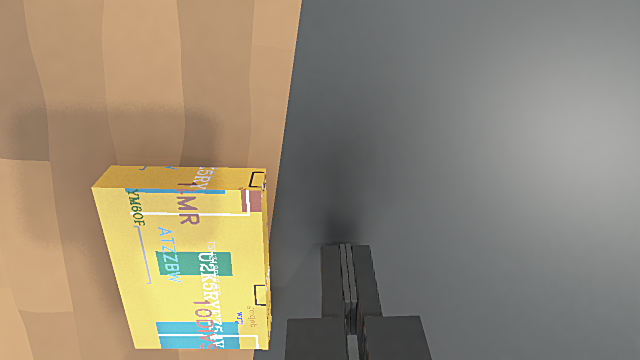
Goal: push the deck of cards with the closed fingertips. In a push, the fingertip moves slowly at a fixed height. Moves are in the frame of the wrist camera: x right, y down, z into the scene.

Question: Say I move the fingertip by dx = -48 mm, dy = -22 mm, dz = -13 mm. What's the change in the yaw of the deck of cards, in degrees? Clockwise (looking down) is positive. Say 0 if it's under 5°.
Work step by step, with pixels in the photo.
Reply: The push goes from (344, 259) to (224, 210).
In the photo, it goes mostly left.
The center of mass is at (195, 264).
The push's line passes above the center of mass.
Pushing left, above the center of mass, turns it counterclockwise.
Answer: -28
